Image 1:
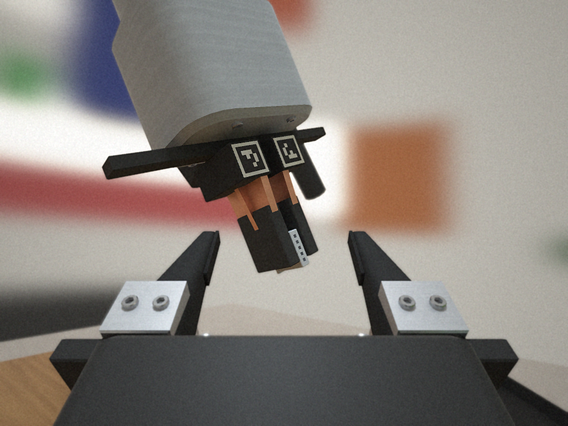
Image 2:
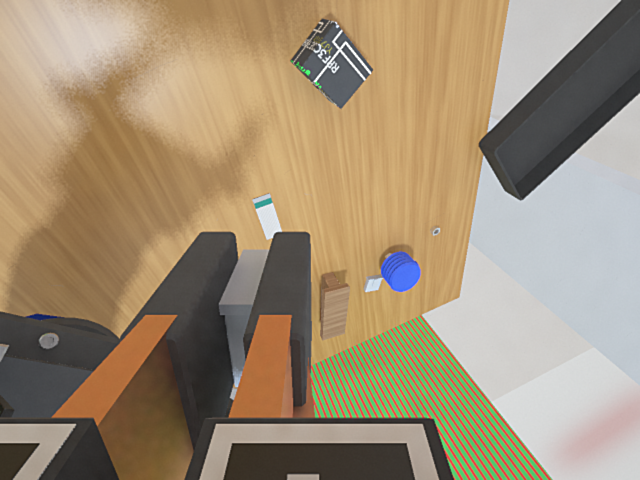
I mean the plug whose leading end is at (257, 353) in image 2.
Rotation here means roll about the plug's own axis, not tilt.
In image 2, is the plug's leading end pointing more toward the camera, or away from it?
Away
